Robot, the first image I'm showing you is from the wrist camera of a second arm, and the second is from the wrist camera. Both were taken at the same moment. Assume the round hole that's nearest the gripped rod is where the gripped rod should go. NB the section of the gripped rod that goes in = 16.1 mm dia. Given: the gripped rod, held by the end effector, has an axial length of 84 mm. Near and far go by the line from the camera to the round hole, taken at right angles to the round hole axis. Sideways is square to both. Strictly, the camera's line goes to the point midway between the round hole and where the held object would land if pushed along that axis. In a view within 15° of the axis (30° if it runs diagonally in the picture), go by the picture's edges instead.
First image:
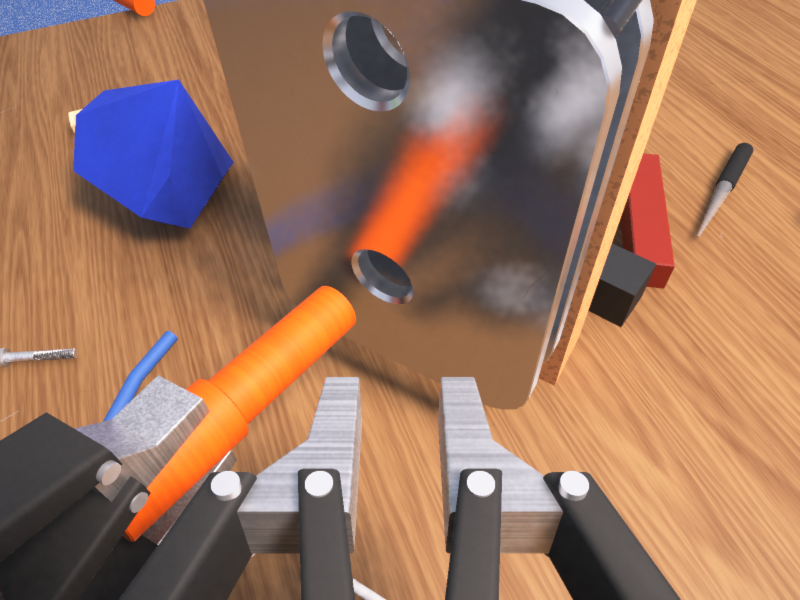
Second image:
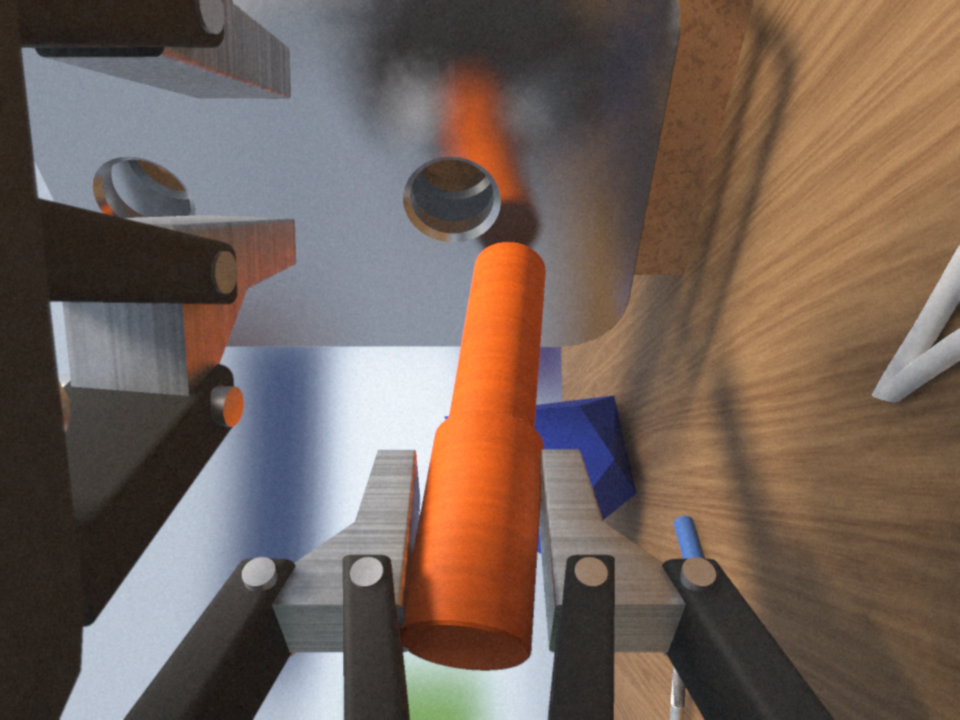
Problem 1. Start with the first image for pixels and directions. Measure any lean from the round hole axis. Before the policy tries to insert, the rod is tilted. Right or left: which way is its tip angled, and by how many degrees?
Right, 8 degrees
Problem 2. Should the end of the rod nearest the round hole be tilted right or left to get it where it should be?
left
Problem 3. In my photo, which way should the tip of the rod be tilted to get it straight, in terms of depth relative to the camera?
Toward the camera
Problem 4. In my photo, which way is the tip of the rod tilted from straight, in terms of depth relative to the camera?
Away from the camera
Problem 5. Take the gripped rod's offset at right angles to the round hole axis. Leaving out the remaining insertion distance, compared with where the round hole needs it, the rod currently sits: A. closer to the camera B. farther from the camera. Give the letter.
B
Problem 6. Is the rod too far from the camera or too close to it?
Too far from the camera, by 17 mm.
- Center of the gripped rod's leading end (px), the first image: (335, 307)
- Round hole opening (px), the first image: (381, 277)
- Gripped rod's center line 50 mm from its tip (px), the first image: (213, 414)
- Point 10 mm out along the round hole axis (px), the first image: (363, 300)
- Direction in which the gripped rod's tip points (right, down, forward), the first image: [0.59, -0.57, 0.58]
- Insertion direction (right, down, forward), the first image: [0.51, -0.68, 0.53]
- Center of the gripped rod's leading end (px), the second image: (510, 270)
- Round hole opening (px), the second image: (451, 201)
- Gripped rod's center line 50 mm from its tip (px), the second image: (487, 456)
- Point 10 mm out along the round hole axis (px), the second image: (450, 226)
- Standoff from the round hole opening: 8 mm
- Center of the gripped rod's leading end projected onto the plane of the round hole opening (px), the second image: (508, 248)
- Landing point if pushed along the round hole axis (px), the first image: (350, 289)
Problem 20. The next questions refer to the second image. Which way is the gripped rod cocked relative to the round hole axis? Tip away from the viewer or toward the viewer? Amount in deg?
Toward, 5°
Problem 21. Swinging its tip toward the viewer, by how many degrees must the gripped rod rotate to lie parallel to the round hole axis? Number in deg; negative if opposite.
-5
